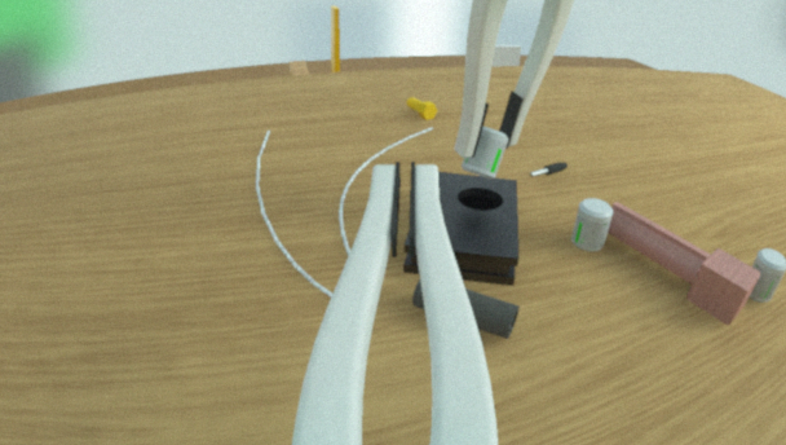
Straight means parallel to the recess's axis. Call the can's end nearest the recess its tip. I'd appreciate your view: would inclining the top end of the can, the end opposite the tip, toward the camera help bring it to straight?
Yes
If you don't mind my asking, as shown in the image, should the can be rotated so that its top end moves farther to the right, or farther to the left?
Its top end should move 14° farther to the left.
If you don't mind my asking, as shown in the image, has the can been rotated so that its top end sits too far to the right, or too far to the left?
Its top end sits 14° too far to the right.
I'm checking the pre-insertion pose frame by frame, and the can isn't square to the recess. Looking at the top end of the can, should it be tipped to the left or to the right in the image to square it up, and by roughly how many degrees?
To the left, about 14°
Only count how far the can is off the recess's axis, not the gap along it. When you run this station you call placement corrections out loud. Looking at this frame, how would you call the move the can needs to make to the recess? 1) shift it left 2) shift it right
2
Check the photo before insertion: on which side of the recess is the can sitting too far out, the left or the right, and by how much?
The left, 3.6 mm
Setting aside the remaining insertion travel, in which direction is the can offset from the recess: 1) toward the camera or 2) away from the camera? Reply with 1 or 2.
1
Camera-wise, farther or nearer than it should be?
Nearer
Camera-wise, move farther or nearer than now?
Farther
